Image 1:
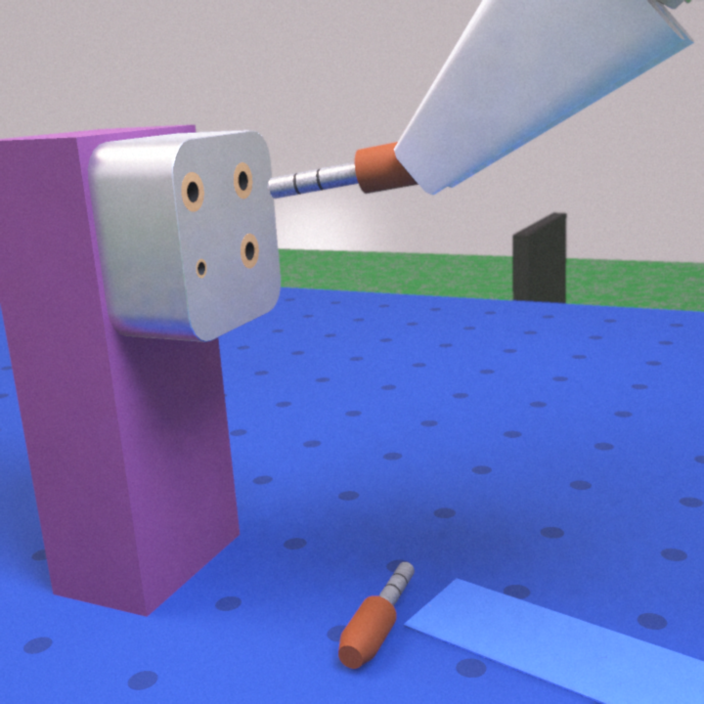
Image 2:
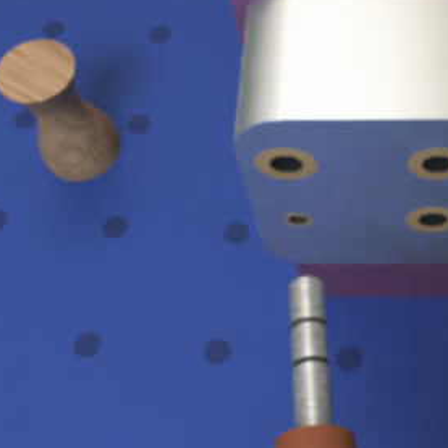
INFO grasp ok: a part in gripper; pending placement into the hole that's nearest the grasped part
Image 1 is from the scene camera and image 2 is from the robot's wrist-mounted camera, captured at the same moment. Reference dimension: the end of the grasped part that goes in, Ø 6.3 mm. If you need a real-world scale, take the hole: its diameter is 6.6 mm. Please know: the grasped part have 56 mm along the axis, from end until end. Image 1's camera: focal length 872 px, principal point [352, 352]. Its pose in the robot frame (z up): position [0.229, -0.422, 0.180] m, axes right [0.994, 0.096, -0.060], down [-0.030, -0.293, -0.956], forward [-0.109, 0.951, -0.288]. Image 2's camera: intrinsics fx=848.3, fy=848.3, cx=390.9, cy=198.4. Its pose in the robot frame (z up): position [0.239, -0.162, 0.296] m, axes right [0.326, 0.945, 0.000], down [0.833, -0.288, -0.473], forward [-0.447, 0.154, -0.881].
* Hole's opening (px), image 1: [192, 192]
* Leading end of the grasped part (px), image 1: [270, 189]
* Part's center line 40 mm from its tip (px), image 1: [395, 165]
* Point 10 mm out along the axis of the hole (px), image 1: [219, 191]
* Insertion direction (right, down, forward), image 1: [-0.91, -0.07, 0.41]
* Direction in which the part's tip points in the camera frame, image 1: [-0.93, 0.10, 0.35]
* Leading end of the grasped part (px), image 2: [306, 281]
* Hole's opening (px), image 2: [286, 164]
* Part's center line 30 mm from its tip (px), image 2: [315, 440]
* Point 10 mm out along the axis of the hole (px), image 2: [283, 209]
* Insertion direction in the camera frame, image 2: [0.00, -0.88, 0.47]
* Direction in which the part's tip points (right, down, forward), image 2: [-0.11, -0.80, 0.59]
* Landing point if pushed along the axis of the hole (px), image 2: [312, 164]
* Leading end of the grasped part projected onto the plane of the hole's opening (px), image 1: [202, 189]
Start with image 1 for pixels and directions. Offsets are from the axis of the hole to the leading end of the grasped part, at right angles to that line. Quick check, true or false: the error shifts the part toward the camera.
False
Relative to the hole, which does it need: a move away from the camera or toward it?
toward
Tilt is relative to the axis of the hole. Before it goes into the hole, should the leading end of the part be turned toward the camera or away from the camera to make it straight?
away
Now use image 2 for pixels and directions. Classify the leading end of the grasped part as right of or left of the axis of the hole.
Right
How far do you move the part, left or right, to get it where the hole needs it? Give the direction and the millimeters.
5.1 mm left
